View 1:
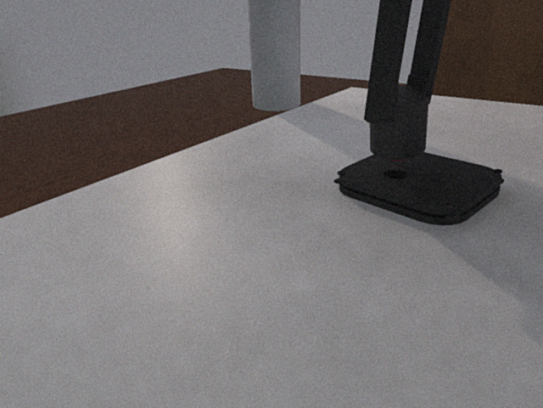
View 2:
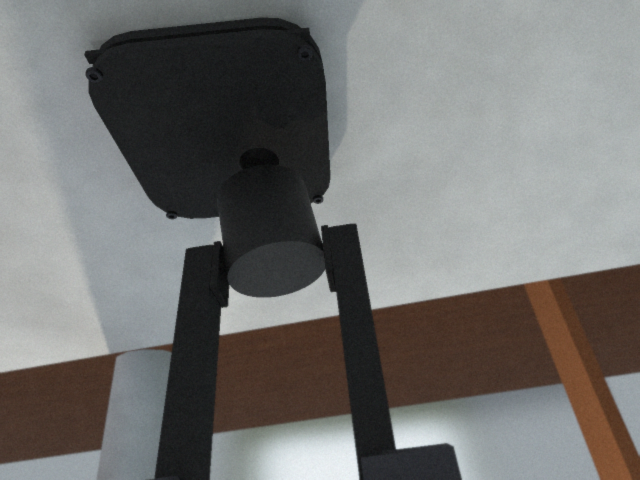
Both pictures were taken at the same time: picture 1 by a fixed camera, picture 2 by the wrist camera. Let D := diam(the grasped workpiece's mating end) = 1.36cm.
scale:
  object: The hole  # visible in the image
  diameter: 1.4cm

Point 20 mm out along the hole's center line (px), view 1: (398, 140)
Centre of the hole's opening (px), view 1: (395, 174)
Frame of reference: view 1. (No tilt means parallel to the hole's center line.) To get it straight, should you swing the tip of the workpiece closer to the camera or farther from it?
closer
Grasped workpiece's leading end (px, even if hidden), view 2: (259, 184)
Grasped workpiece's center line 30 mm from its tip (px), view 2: (275, 255)
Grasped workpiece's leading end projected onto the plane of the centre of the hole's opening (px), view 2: (259, 162)
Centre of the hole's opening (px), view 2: (259, 162)
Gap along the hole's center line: 10.5 mm
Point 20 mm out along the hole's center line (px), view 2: (260, 206)
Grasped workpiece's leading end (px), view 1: (397, 156)
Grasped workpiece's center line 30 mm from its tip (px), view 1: (398, 105)
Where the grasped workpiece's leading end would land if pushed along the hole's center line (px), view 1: (395, 174)
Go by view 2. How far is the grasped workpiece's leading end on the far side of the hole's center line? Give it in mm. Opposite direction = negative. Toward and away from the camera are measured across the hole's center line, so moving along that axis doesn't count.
0.1
